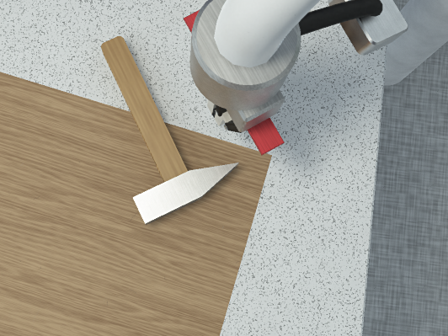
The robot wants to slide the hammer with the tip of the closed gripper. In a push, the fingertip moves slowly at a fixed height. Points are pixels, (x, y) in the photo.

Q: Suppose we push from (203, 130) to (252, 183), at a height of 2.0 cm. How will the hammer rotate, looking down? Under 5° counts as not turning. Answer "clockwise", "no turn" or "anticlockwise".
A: clockwise
